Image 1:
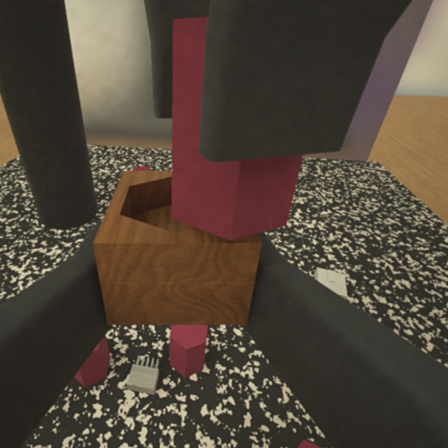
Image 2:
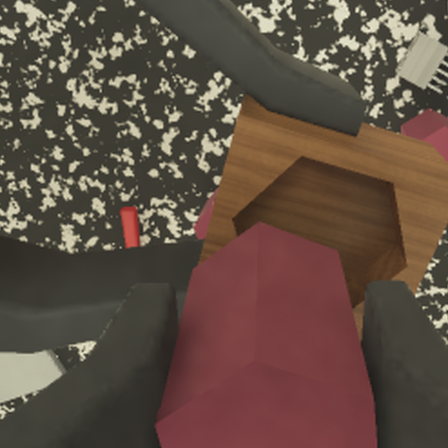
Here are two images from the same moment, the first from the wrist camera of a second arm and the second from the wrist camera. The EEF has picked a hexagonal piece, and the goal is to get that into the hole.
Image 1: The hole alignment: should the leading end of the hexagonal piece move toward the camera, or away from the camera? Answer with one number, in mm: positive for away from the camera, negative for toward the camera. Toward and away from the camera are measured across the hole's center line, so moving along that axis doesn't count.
4.1

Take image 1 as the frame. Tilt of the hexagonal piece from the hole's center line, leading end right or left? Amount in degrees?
1 degree left

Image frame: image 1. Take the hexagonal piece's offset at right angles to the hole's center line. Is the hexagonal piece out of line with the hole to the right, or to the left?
right

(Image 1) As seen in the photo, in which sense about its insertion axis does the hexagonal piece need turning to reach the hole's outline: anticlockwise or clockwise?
anticlockwise

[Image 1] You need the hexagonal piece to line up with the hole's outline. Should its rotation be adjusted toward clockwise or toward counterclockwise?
It should be adjusted toward counterclockwise.

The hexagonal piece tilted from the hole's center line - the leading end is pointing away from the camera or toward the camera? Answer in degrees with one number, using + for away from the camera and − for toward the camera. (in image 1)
-1
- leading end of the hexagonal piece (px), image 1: (226, 206)
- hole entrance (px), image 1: (177, 199)
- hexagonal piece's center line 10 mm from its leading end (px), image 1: (231, 165)
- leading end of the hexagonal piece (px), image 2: (270, 295)
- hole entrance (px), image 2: (321, 243)
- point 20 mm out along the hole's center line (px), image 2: (331, 305)
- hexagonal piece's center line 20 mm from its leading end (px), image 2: (271, 370)
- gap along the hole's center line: 0.8 mm
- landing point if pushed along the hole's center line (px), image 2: (271, 293)
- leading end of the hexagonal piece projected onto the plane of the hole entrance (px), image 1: (226, 209)
